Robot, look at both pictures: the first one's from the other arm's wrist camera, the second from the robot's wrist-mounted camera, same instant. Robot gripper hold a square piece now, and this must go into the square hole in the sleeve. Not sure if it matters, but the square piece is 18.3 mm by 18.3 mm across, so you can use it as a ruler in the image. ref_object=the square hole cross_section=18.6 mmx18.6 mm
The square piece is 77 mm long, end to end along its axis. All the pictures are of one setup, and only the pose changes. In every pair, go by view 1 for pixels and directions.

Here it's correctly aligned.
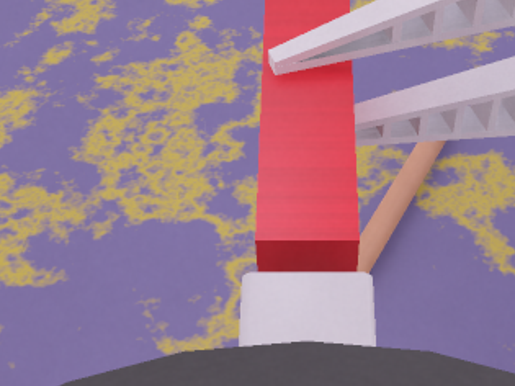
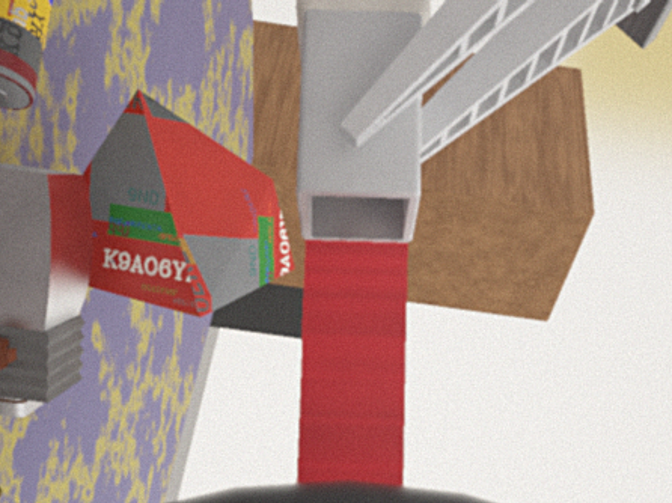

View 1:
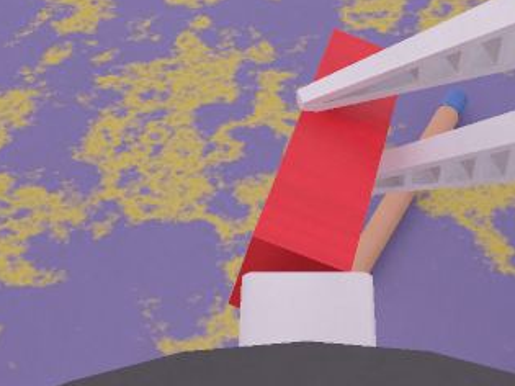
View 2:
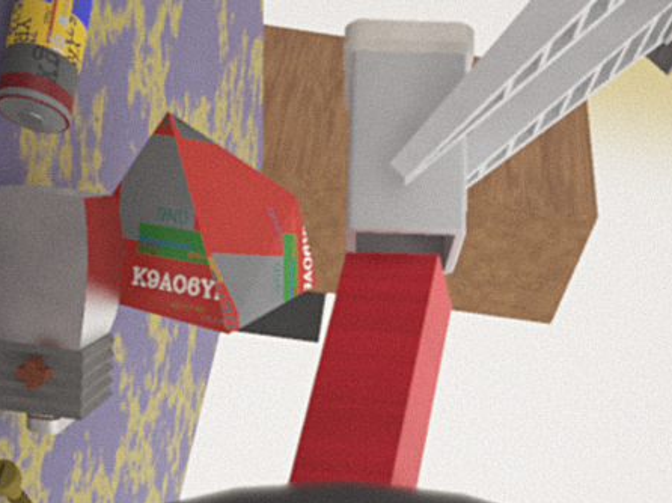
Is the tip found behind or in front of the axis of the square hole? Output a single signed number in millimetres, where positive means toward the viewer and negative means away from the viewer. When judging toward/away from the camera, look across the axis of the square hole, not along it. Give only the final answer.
-0.1

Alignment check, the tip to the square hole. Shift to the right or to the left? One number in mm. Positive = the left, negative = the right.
-3.7

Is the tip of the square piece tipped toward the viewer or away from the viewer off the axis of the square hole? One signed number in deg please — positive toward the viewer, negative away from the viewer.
+11

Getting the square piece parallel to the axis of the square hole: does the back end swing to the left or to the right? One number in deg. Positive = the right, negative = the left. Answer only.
-12
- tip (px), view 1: [287, 289]
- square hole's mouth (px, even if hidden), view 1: [307, 308]
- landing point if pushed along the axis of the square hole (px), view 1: [286, 309]
